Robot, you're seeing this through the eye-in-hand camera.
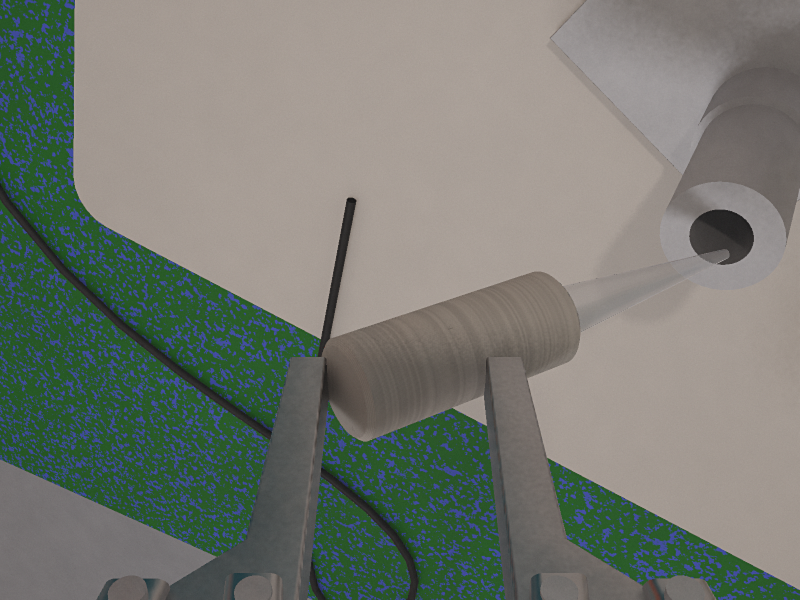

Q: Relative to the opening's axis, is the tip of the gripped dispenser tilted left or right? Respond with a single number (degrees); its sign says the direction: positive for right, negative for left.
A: 33.4
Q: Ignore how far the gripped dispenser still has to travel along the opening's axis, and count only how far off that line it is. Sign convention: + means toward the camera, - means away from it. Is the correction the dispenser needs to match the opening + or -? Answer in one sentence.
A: The correction is -.
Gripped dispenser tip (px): (725, 253)
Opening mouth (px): (721, 237)
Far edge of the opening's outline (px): (712, 263)
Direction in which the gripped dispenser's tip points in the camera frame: [0.85, -0.28, 0.45]
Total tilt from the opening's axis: 33.5 degrees
